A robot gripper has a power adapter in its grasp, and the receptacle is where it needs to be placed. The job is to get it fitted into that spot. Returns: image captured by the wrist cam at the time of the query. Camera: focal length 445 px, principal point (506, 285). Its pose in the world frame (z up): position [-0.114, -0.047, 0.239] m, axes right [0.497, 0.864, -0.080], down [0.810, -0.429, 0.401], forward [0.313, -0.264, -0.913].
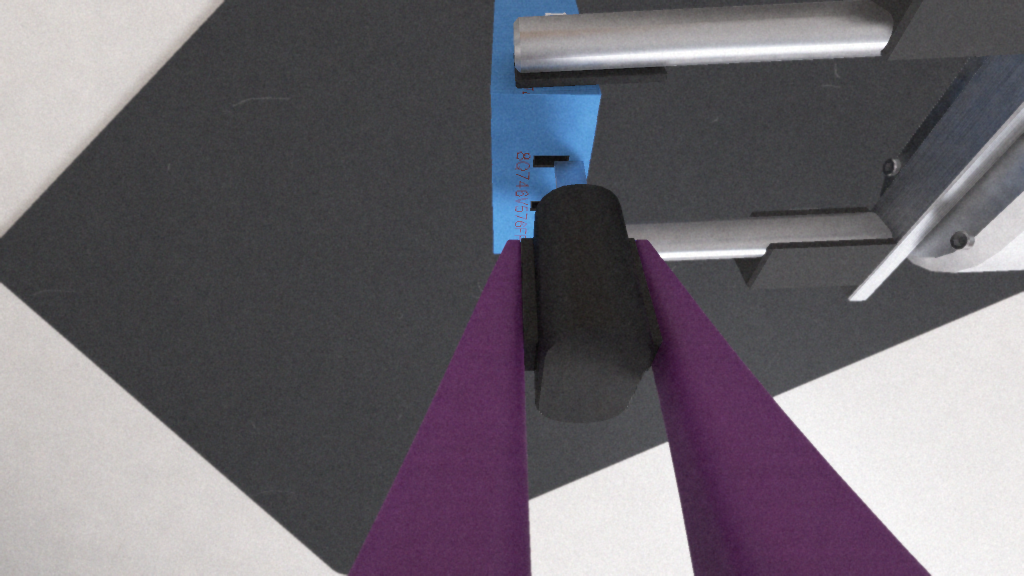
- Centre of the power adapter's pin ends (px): (565, 186)
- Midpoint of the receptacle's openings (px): (548, 184)
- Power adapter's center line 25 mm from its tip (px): (575, 265)
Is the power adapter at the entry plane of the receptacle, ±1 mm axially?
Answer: Yes
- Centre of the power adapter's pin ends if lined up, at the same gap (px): (548, 185)
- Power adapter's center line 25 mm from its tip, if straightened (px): (576, 265)
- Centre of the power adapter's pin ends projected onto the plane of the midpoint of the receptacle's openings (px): (565, 185)
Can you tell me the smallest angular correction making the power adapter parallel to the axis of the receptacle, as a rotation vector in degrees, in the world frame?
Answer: [0, 1, 0]
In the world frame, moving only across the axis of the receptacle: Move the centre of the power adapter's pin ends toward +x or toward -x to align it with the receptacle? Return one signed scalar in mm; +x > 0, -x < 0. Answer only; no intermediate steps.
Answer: -2
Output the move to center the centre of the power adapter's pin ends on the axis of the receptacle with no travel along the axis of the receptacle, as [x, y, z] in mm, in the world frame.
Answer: [-2.2, -3.3, 0.4]
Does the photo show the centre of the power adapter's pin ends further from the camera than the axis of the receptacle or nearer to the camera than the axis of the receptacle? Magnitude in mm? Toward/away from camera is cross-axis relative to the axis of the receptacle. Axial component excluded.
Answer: Further, 1 mm
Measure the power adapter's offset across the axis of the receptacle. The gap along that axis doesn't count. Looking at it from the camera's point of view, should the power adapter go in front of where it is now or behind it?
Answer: front
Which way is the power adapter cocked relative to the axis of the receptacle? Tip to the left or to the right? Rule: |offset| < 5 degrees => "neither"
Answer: neither
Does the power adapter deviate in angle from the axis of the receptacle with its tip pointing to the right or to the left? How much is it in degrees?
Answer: Right, 1 degree
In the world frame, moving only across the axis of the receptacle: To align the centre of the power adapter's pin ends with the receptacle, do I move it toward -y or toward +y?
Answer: -y
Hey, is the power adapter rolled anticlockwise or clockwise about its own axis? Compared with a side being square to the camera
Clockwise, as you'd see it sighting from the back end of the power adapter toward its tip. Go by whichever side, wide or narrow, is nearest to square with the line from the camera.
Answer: Clockwise
